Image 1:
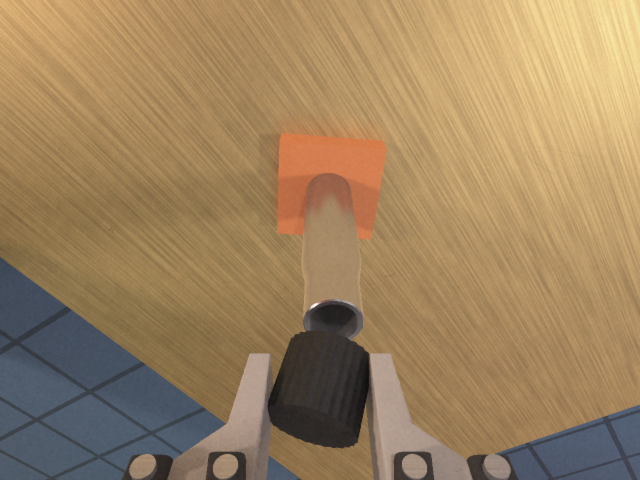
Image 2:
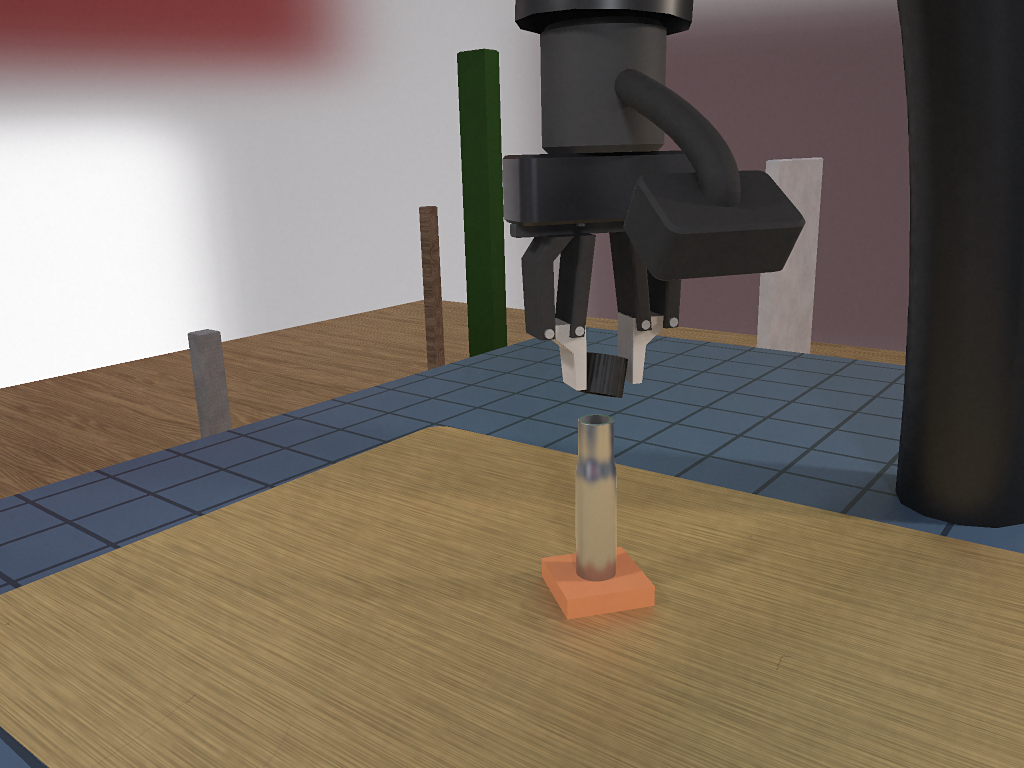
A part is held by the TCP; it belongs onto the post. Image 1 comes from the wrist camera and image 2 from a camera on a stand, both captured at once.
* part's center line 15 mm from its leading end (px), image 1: (315, 410)
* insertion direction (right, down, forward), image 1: [0.00, -0.54, 0.84]
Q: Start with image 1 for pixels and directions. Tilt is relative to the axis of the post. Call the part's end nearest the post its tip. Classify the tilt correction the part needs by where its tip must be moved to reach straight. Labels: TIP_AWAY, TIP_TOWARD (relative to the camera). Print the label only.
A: TIP_AWAY
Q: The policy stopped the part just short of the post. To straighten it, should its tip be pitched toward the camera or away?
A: Its tip should be pitched away from the camera.
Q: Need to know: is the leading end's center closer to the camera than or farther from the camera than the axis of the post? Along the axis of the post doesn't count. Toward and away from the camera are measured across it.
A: closer
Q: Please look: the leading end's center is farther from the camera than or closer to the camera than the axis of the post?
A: closer
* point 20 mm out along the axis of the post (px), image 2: (595, 380)
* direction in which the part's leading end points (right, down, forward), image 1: [0.27, -0.70, 0.66]
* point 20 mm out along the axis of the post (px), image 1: (335, 379)
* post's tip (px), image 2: (595, 419)
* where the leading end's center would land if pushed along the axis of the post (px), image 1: (329, 319)
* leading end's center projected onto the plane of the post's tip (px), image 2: (599, 420)
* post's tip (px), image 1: (333, 323)
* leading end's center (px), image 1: (330, 355)
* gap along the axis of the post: 13 mm
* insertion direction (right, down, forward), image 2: [0.03, 0.96, 0.26]
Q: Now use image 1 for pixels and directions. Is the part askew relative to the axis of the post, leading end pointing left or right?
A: right
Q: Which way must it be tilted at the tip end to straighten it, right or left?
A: left
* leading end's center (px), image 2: (599, 394)
